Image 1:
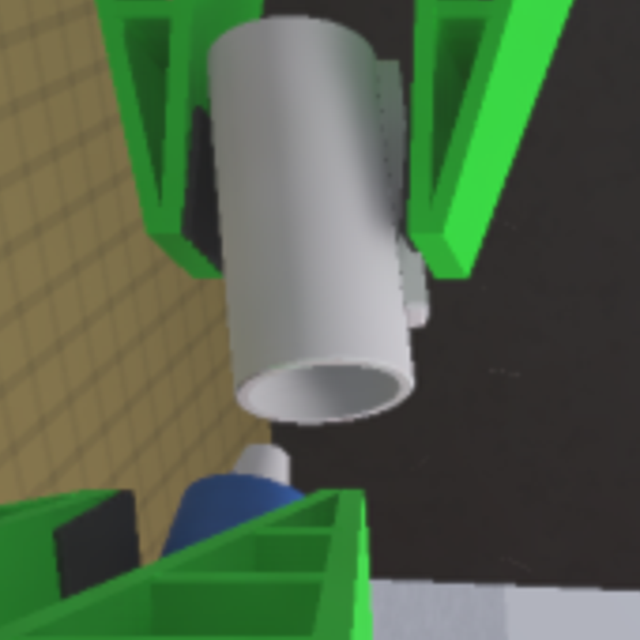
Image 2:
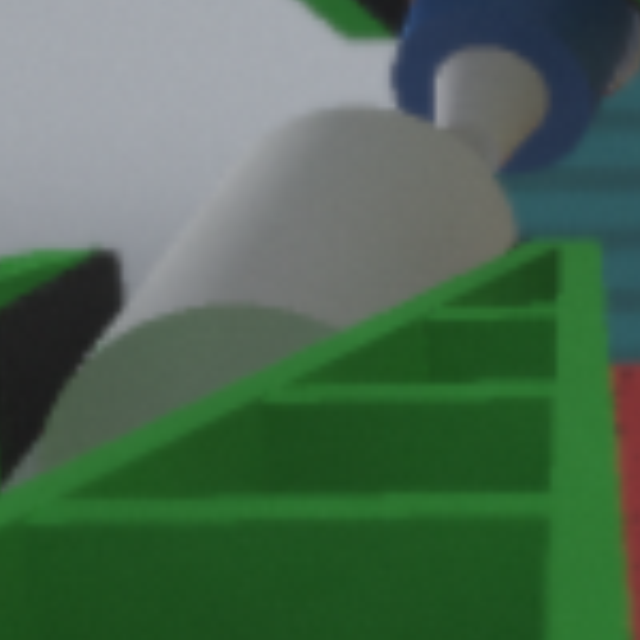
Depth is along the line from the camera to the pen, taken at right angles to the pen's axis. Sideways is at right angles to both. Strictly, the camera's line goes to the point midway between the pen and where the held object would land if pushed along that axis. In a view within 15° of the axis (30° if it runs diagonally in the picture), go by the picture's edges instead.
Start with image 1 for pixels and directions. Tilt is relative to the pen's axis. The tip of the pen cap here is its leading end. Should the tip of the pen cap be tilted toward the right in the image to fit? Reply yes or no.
no

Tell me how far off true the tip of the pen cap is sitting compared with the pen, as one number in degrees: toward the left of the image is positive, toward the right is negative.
-17°

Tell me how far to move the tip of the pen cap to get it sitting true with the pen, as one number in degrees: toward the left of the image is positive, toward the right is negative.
17°

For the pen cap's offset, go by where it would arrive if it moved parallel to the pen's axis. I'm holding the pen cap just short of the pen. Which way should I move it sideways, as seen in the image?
Left.

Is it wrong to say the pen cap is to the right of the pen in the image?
No

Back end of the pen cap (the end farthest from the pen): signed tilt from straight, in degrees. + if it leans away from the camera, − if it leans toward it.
-14°
